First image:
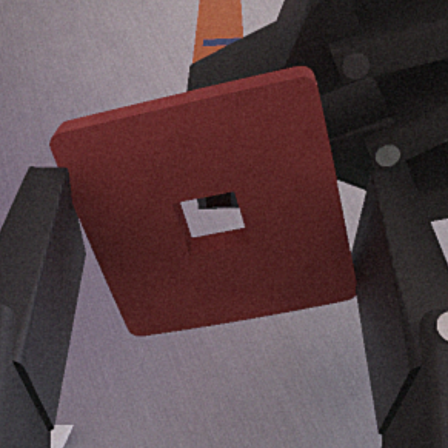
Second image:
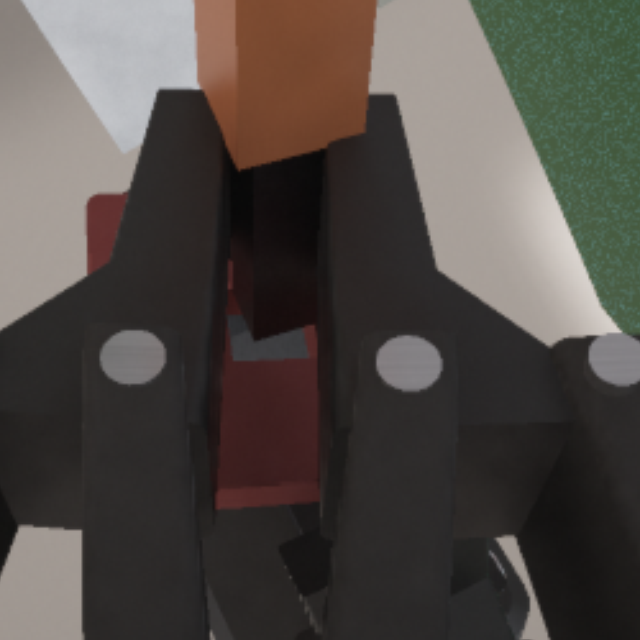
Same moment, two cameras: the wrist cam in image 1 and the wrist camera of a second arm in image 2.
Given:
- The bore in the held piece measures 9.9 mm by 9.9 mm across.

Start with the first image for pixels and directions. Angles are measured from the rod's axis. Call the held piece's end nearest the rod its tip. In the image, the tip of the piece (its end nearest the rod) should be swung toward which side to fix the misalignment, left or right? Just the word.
left

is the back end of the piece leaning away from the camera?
no

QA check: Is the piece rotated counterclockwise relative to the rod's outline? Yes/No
Yes

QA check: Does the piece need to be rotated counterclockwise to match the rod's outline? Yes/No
No

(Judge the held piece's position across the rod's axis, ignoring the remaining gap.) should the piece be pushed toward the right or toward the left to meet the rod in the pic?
toward the right

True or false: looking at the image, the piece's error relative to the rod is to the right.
False

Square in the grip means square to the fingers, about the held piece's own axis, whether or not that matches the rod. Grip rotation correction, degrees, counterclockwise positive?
-15°
